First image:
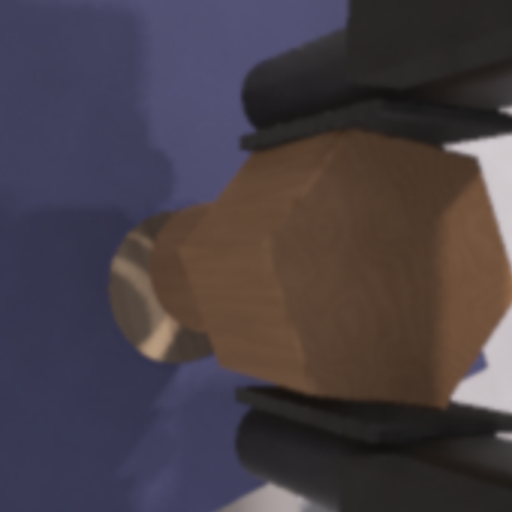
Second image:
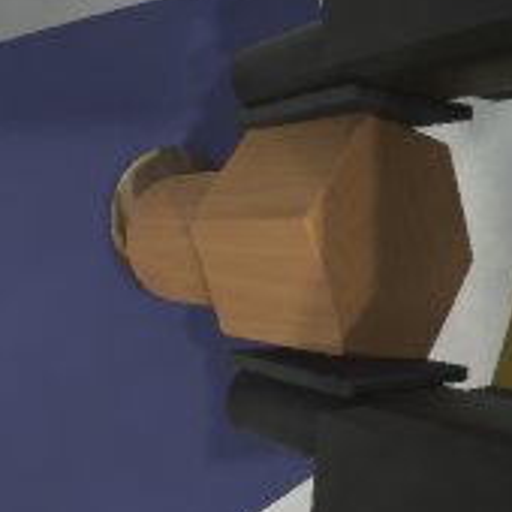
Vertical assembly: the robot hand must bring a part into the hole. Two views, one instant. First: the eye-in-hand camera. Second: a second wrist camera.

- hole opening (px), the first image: (183, 286)
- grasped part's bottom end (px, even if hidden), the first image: (205, 267)
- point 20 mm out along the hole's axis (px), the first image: (234, 290)
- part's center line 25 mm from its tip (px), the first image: (271, 269)
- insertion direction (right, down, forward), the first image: [-0.30, -0.01, 0.95]
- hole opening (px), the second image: (179, 220)
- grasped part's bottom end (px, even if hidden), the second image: (175, 238)
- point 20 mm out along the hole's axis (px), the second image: (238, 218)
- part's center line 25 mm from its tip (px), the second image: (258, 239)
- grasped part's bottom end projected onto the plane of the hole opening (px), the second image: (166, 238)
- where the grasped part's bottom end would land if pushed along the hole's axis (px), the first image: (197, 267)

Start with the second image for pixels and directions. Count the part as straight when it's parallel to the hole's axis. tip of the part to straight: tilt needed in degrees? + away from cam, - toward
+2°

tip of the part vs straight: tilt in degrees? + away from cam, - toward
-2°

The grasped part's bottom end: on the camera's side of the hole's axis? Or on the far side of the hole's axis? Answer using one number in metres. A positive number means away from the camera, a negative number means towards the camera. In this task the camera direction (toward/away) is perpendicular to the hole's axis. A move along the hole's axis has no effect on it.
-0.0030
